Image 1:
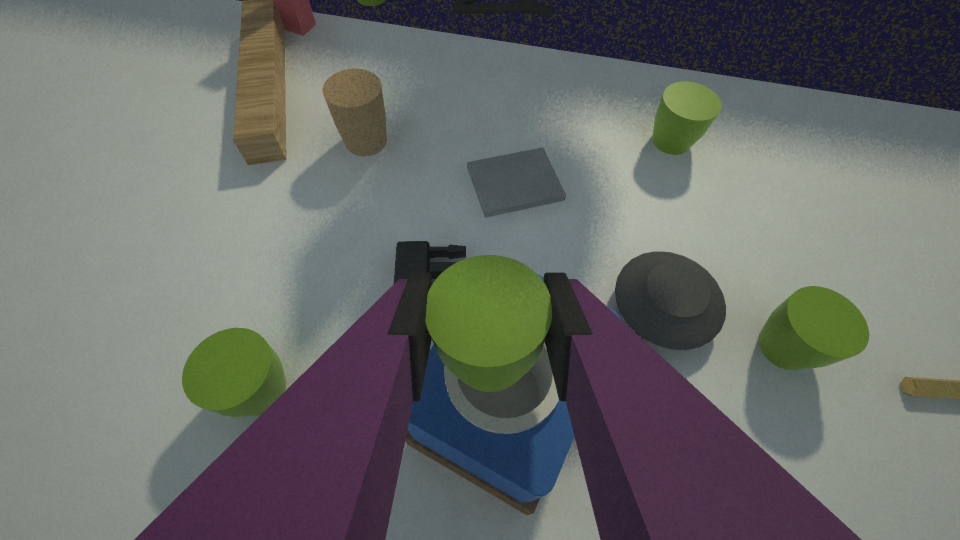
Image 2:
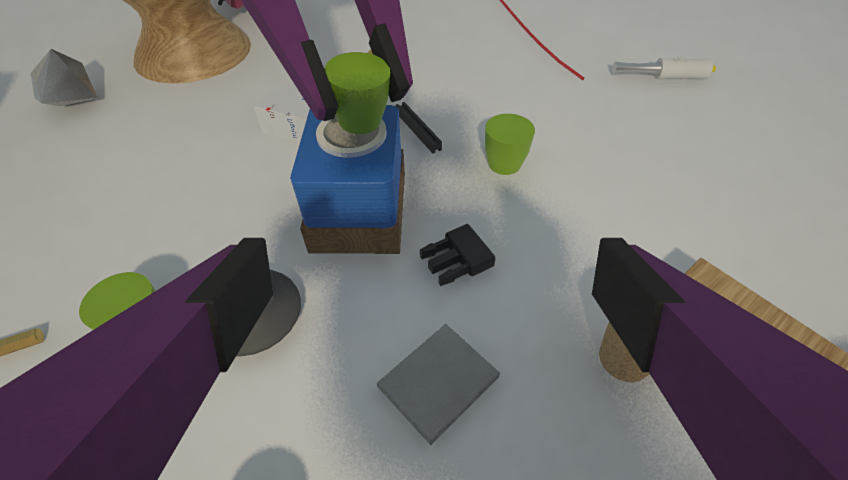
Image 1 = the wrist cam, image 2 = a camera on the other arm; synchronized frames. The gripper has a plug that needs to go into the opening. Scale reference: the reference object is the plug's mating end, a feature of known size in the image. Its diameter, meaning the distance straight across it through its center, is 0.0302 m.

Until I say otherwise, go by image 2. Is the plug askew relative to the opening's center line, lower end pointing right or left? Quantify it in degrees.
left, 4.3°

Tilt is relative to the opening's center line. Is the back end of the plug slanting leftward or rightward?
It slants rightward.

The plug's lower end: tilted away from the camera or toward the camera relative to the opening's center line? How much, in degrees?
away, 3.1°

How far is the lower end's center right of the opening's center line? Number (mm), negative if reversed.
5.2

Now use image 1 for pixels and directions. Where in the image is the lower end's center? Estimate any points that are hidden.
(490, 355)

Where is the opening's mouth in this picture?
(504, 368)

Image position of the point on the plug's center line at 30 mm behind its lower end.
(488, 307)

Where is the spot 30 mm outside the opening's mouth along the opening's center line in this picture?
(512, 332)

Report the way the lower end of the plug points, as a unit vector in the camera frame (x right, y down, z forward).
[0.03, 0.56, 0.83]

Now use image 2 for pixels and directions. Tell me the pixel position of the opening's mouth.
(351, 130)

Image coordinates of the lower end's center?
(359, 120)

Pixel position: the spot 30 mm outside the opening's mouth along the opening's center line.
(343, 81)

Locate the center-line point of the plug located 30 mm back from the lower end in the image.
(357, 70)

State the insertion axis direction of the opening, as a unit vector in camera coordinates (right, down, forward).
[0.01, 0.64, 0.77]

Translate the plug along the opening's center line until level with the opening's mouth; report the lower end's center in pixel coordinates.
(360, 129)

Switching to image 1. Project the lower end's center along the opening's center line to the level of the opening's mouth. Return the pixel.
(489, 362)
